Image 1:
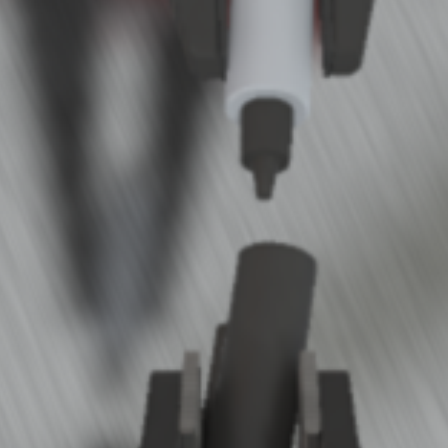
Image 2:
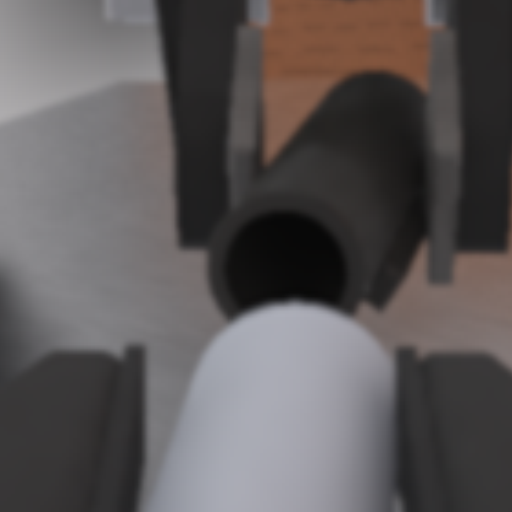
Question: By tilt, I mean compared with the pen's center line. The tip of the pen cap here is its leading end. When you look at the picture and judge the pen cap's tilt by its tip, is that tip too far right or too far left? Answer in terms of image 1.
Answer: The tip is too far right.
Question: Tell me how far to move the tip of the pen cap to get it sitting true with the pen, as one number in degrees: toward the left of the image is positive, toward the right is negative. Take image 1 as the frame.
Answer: 6°
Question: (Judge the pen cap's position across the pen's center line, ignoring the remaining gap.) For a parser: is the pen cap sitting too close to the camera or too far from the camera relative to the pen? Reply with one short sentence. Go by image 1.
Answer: It is too close to the camera.
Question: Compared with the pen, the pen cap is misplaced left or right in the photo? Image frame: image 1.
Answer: Right
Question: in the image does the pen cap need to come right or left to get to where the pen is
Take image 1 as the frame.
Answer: left
